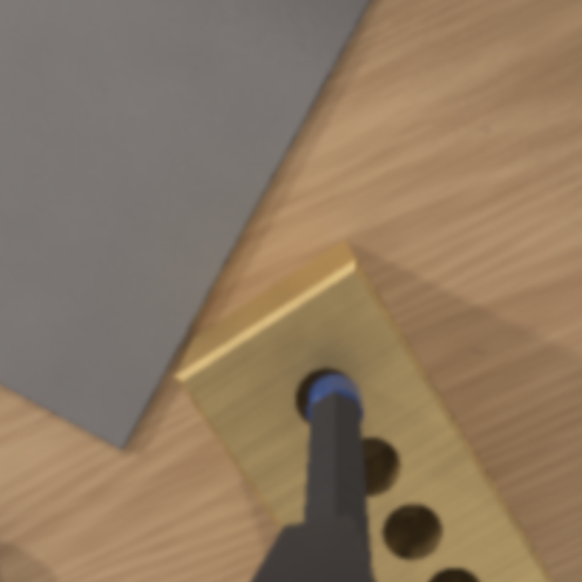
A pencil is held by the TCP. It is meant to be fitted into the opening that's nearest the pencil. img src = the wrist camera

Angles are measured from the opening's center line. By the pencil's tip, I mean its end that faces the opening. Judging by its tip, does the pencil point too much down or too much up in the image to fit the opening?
up

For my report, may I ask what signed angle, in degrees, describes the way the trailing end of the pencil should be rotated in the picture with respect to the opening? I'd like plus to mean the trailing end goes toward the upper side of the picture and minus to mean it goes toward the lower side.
+3°

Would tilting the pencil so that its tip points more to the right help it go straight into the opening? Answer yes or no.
no

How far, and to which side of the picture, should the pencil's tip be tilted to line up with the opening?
2° to the left

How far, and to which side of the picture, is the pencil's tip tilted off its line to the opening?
2° to the right

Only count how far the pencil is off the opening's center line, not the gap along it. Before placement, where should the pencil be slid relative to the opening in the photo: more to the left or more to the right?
It should be slid more to the left.

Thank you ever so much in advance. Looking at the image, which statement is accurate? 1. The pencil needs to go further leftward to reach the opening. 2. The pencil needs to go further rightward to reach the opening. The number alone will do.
1
